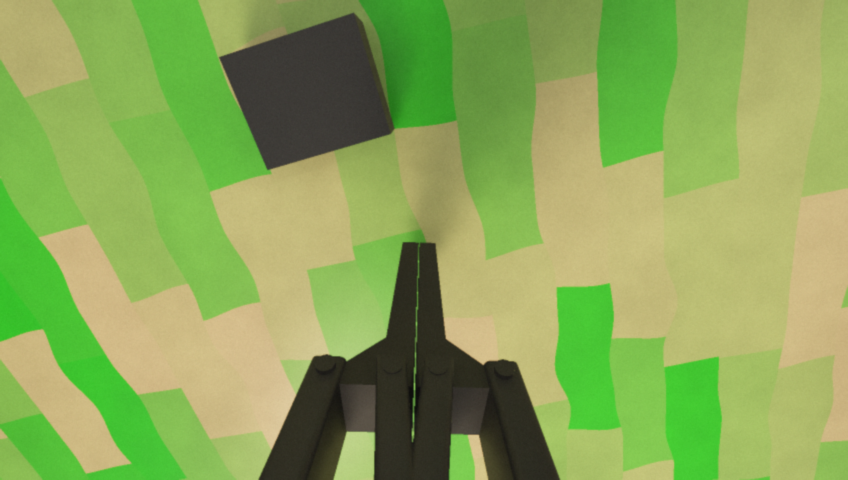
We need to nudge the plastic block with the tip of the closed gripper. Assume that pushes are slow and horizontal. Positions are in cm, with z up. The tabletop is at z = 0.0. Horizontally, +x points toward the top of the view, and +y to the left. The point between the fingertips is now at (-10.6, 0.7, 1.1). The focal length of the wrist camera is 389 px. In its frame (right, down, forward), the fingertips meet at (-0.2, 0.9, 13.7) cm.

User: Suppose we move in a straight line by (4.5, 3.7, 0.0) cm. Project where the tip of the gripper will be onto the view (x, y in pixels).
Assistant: (297, 135)

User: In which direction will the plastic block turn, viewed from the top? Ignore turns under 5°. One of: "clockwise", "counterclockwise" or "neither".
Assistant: clockwise

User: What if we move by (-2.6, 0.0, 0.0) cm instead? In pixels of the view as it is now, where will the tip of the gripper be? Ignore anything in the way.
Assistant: (418, 327)

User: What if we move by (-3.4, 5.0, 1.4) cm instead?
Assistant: (275, 369)

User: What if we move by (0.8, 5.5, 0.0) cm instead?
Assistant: (258, 243)

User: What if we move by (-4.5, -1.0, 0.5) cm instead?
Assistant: (445, 376)

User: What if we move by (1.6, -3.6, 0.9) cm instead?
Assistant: (531, 232)

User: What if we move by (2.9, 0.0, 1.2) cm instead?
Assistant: (417, 195)

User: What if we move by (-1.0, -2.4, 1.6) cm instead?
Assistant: (492, 313)
